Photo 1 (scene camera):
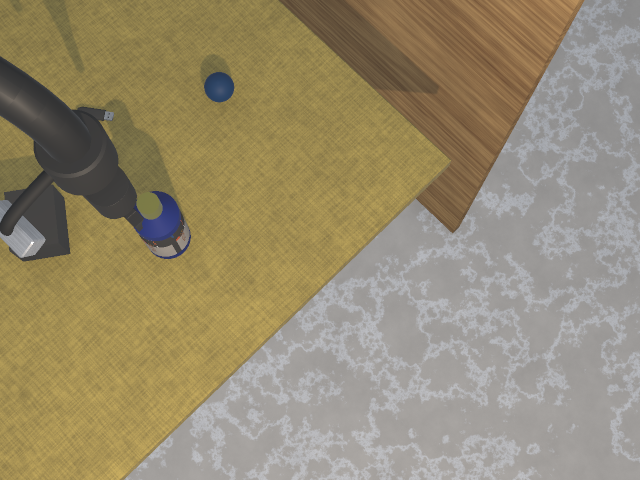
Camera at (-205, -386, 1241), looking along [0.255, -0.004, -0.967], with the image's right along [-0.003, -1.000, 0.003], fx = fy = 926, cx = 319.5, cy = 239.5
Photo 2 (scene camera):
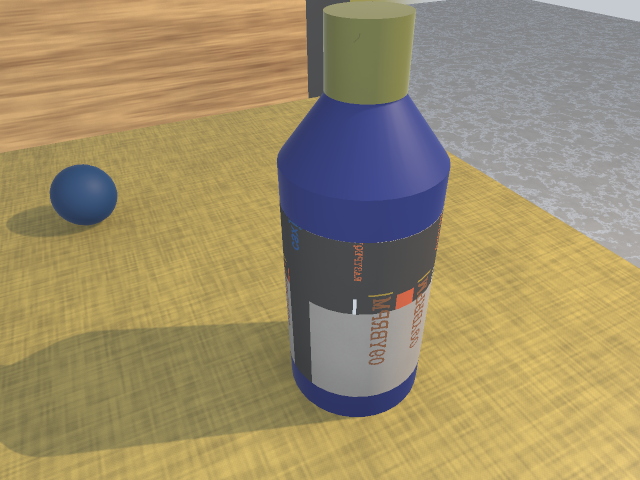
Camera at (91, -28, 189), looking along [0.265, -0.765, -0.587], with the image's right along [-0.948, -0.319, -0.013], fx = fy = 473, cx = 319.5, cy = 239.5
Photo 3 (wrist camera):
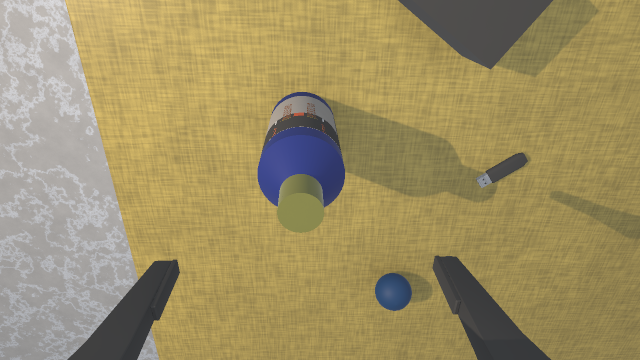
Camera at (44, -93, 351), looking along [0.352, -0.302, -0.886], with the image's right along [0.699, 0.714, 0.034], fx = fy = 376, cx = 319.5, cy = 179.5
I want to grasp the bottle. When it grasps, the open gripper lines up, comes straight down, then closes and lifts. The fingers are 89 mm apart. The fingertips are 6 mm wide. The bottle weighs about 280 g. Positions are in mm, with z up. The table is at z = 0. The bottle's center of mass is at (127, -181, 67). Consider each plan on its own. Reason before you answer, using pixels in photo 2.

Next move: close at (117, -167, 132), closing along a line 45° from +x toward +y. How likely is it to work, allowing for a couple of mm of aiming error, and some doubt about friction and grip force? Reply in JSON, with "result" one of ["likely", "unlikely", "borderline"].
Open fingertips: (248, 154) and (494, 100)
Their height above the table: 132 mm
Way in: clear.
The fingers overlap it by 3 mm from their tips.
They meet a corner or a slope.
That's too steep for friction to hold.
Answer: {"result": "unlikely"}

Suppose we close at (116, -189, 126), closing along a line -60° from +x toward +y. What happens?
Open fingertips: (365, 78) and (452, 175)
Their height above the table: 126 mm
Way in: clear.
The fingers overlap it by 35 mm from their tips.
They meet a corner or a slope.
That's too steep for friction to hold.
Answer: It slips out of the fingers as they lift.
